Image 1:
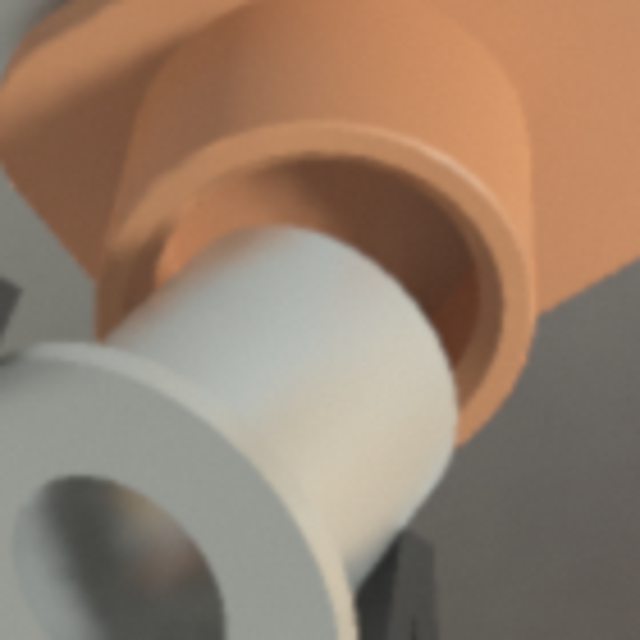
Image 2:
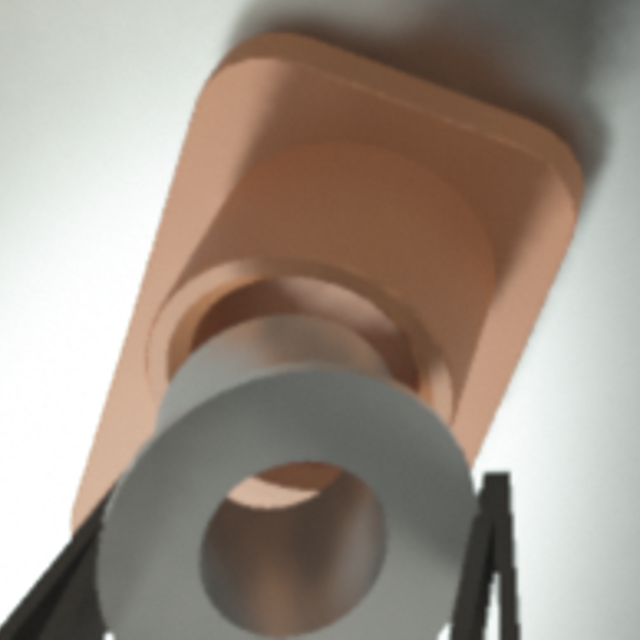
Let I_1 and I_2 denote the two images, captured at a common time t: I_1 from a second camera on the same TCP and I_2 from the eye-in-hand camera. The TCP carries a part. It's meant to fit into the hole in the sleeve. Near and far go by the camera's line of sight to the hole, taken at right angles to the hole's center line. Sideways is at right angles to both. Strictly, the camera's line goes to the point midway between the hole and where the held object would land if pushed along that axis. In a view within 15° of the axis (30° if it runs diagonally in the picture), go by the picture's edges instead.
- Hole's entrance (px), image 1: x=315, y=315
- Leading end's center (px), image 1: x=308, y=374
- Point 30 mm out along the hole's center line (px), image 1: x=287, y=583
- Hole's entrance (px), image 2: x=299, y=385
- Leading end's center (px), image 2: x=278, y=430
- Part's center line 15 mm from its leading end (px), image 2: x=287, y=496
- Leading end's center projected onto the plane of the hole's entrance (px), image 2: x=299, y=385
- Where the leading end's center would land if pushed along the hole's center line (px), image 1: x=314, y=316

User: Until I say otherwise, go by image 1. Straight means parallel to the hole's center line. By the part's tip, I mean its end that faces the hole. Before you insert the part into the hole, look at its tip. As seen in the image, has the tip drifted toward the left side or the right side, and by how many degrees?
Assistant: The right side, 27 degrees

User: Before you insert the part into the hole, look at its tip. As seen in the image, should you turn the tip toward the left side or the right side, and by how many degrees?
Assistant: The left side, 27 degrees

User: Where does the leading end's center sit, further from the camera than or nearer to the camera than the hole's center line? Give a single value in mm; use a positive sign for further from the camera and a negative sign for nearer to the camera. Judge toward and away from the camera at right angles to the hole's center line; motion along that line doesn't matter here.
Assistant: 0.1

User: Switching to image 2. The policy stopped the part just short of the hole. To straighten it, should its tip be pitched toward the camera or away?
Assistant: Its tip should be pitched toward the camera.

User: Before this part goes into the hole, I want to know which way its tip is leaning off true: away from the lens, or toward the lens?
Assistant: Away from the lens
